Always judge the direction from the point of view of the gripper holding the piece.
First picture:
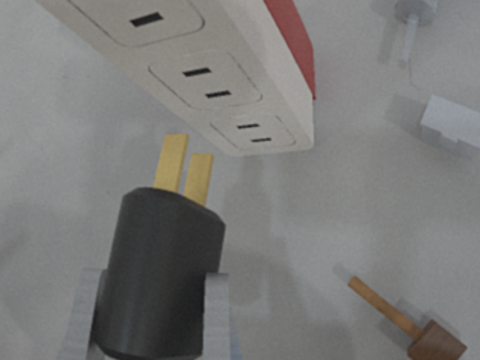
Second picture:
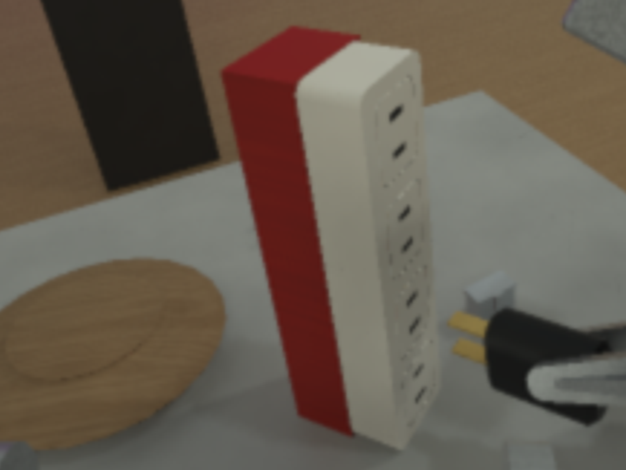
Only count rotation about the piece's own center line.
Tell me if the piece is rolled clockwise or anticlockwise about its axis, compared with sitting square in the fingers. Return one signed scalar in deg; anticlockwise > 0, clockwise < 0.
25.8
